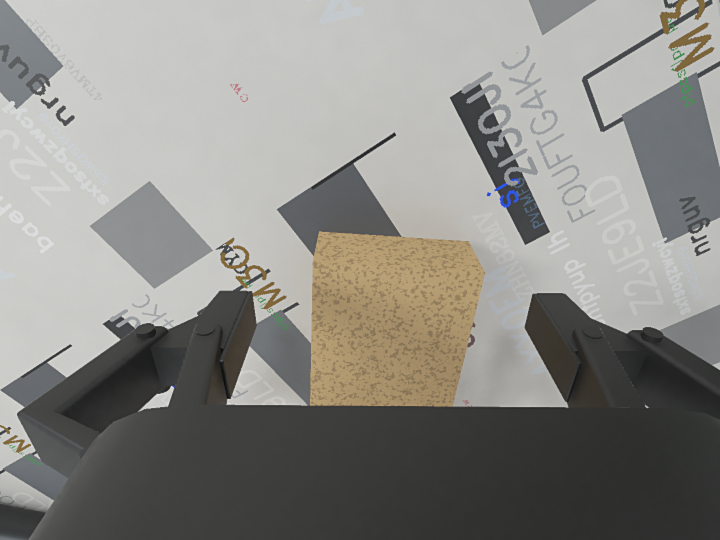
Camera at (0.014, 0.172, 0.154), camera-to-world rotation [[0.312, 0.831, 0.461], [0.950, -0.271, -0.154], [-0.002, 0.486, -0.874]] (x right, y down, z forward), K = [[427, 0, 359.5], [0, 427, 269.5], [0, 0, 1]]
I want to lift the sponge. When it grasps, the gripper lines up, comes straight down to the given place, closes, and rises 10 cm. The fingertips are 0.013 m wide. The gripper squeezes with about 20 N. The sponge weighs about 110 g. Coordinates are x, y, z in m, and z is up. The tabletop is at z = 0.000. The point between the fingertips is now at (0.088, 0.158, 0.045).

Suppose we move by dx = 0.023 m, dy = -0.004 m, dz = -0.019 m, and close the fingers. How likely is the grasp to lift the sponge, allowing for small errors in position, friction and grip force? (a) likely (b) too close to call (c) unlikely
b

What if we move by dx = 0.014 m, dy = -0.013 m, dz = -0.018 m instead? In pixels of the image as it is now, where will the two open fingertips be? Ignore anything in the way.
(248, 320) and (479, 322)

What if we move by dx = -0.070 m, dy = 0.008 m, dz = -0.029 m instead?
(199, 51) and (491, 54)

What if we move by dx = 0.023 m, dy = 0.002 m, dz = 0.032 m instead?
(270, 442) and (586, 444)

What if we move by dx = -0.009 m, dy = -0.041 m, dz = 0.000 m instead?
(121, 318) and (390, 320)

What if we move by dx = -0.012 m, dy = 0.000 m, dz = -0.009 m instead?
(245, 261) and (512, 263)

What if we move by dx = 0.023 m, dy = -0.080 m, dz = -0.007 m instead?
(90, 402) and (314, 403)
